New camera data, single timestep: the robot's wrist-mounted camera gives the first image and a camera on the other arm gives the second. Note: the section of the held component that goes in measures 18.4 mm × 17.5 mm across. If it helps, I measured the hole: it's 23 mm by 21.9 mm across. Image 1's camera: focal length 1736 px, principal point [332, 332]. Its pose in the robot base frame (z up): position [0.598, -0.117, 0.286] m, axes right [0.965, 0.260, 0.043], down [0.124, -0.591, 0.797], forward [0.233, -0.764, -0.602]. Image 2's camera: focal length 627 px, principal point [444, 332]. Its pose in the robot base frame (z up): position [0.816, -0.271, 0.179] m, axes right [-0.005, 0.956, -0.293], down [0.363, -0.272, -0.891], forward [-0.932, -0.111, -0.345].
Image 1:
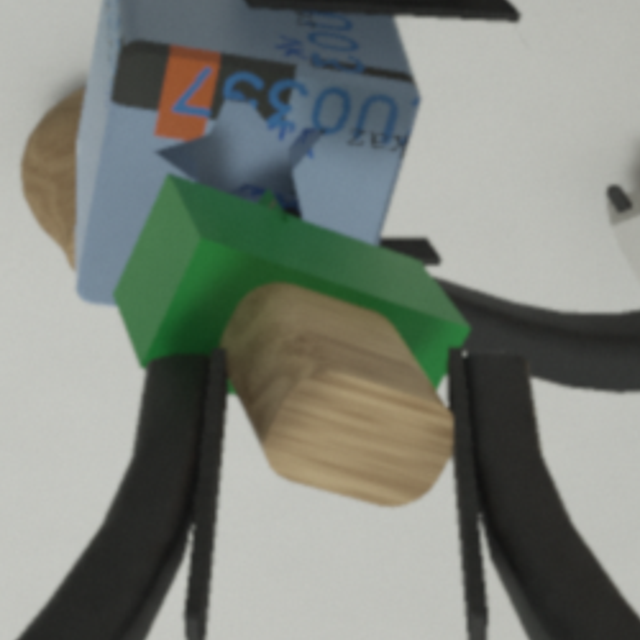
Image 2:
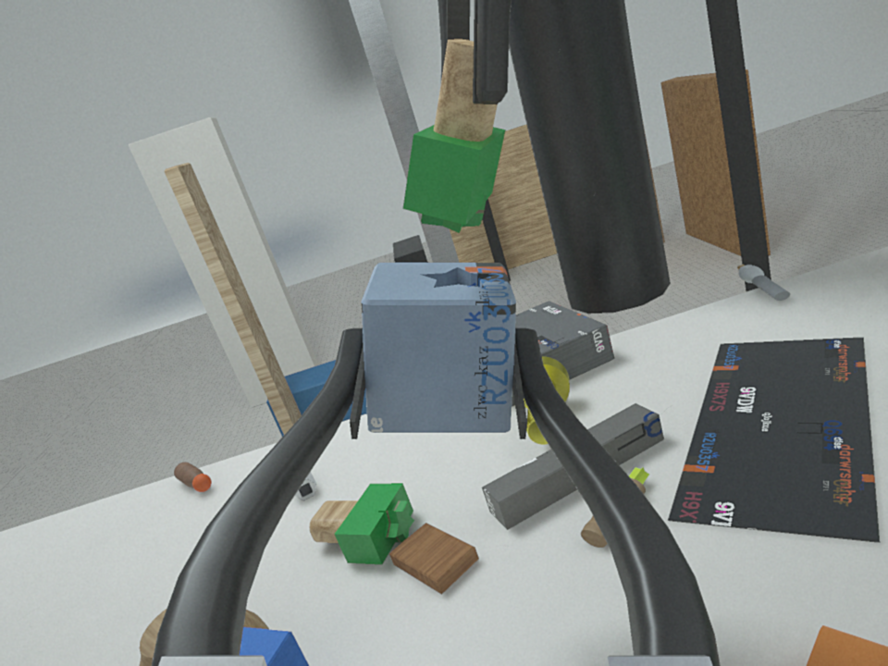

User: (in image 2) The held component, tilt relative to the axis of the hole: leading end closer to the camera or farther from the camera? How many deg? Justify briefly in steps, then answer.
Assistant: If it were straight, the held component would be seen about 79° from end-on
It's seen about 72° from end-on
Its rear end leans 79 - 72 = 7° closer to the camera, so its leading end points farther from the camera
=> farther, 7 degrees

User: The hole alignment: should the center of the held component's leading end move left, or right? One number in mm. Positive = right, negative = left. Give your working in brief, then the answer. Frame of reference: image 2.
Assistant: Leading end at [447, 221], hole at [458, 277]
Gap along the axis ≈ 17.0 mm
Pushed straight in, it lands at [447, 279]
Its miss has a component of 11.1 px left
Scale that way ≈ 3.4 px/mm
Offset = 11.1 / 3.4 = 3.3 mm
=> 3.3

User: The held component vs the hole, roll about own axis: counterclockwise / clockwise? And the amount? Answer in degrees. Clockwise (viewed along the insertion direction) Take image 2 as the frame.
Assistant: clockwise, 15 degrees

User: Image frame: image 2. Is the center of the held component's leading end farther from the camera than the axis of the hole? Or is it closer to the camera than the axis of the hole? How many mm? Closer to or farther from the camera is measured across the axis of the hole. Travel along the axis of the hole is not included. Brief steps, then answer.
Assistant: Image 2: leading end at [447, 221], hole at [458, 277]
Image 1: leading end at [258, 256], hole at [243, 164]
Let g be the gap along the axis, d the offset away from image 2's camera, and s the offset to the right in image 2
s ≈ -3.3 mm
In image 2 it looks 15.9 mm out along the axis: 0.96 g + 0.28 d = 15.9
In image 1 it looks 0.1 mm across the axis (right is positive): -0.94 d + 0.34 s = 0.1
Solving: g = 16.9 mm, d = -1.3 mm
=> closer, 1.3 mm

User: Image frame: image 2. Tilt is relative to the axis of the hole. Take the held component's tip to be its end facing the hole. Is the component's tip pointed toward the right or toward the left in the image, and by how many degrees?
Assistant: Toward the left, 10°

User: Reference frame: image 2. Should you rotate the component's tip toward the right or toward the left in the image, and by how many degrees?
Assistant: Toward the right, 10°
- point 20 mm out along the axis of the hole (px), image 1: [256, 247]
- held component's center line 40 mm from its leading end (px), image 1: [346, 412]
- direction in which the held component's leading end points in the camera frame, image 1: [-0.27, -0.45, 0.85]
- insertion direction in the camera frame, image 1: [-0.12, -0.59, 0.80]
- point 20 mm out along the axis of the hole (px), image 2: [458, 209]
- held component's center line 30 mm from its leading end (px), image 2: [467, 112]
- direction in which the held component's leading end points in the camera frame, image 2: [-0.17, 0.87, 0.47]
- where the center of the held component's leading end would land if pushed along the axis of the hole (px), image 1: [247, 186]

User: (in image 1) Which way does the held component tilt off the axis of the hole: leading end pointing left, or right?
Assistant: left
